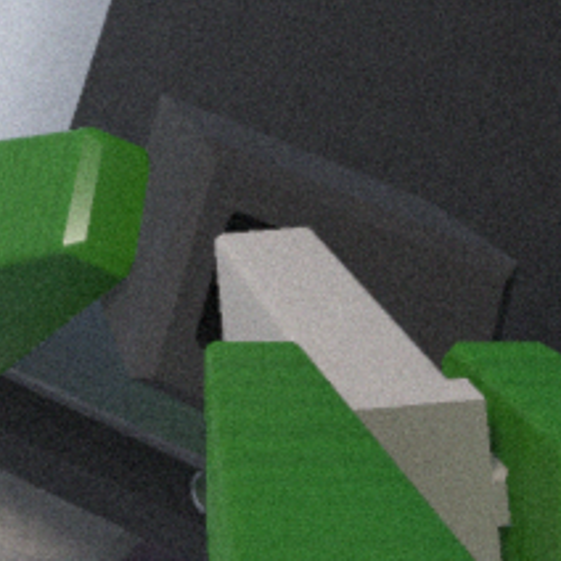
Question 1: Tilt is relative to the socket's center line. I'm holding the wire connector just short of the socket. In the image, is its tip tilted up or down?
Up
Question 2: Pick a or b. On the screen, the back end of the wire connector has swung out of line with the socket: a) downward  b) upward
a
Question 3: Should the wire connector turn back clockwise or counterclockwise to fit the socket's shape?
clockwise
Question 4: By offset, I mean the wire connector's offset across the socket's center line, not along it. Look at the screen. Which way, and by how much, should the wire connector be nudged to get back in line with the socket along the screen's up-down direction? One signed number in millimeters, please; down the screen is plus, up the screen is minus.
+3 mm
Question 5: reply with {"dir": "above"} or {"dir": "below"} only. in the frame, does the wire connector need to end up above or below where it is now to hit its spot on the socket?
{"dir": "below"}
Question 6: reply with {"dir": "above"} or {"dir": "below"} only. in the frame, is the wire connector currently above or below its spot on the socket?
{"dir": "above"}
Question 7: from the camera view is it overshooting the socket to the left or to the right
to the left
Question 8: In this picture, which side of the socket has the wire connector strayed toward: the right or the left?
It has strayed toward the left.
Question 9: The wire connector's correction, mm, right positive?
2 mm
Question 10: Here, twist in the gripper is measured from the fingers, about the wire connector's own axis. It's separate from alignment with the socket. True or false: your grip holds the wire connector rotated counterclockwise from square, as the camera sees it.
True
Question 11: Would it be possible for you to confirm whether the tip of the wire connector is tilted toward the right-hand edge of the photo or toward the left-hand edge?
It is tilted toward the left-hand edge.
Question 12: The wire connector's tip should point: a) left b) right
b
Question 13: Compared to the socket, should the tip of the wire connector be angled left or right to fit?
Right.
